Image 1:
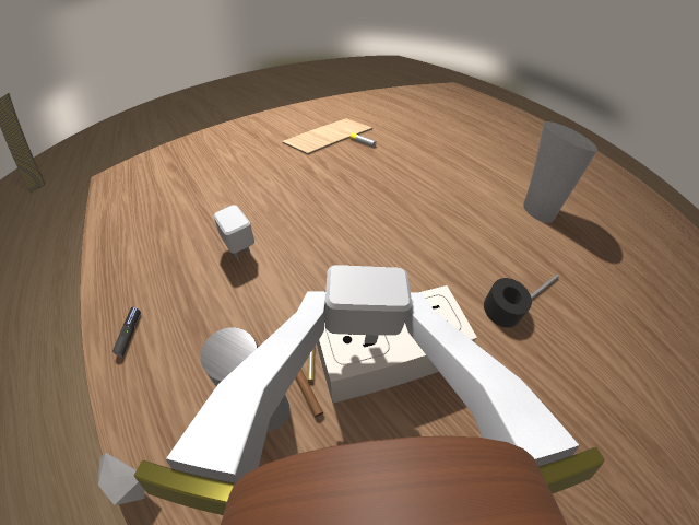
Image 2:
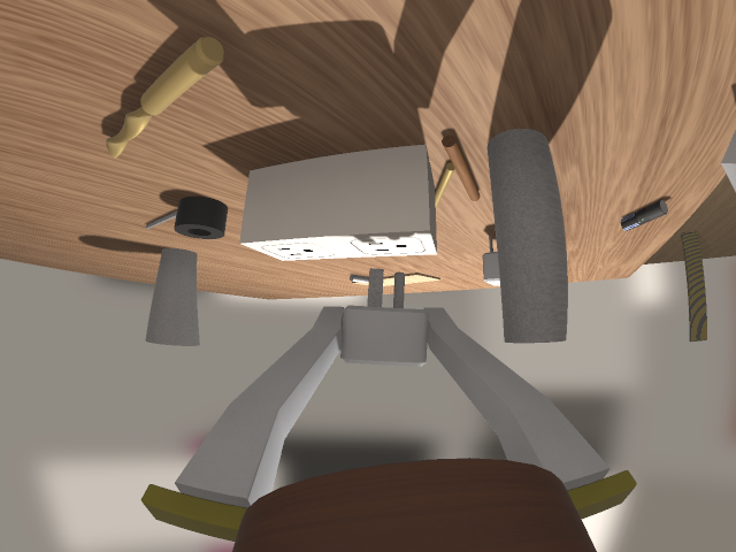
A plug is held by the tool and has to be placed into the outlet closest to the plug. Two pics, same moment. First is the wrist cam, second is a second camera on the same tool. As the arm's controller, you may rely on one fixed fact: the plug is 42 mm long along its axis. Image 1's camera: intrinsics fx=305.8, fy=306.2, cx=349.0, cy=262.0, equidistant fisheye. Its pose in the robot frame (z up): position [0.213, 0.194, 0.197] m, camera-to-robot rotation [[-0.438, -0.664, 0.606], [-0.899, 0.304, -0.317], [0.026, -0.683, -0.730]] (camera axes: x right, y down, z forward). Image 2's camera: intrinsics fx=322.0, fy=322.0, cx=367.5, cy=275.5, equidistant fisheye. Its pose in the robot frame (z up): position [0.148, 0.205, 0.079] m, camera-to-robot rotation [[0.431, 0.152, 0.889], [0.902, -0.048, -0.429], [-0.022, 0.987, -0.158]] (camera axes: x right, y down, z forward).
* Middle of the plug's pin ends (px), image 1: (360, 331)
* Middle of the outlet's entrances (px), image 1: (357, 337)
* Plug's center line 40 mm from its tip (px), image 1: (368, 287)
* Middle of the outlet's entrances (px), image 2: (389, 246)
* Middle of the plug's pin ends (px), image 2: (387, 272)
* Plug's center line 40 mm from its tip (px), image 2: (382, 359)
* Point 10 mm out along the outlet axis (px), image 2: (389, 267)
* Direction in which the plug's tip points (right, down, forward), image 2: [0.06, -0.98, 0.18]
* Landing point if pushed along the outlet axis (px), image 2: (387, 244)
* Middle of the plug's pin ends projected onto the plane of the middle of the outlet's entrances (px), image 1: (359, 343)
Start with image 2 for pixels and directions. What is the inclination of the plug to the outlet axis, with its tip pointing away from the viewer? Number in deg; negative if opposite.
1.4
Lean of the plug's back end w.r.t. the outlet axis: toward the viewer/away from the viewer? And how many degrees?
Toward, 1.4°
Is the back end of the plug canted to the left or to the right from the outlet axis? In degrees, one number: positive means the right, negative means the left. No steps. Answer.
-2.0
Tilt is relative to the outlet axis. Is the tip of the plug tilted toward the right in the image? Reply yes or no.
yes
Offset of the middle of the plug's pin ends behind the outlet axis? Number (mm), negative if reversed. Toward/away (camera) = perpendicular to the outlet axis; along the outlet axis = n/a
-4.0
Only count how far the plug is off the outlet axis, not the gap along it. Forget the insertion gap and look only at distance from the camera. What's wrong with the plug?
Too close to the camera.
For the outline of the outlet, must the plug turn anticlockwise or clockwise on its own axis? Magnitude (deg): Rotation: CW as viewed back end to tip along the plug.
Anticlockwise, 16.4°
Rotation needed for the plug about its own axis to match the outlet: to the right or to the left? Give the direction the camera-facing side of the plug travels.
Left
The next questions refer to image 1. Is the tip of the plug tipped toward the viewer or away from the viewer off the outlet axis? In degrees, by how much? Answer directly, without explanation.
Away, 1.0°
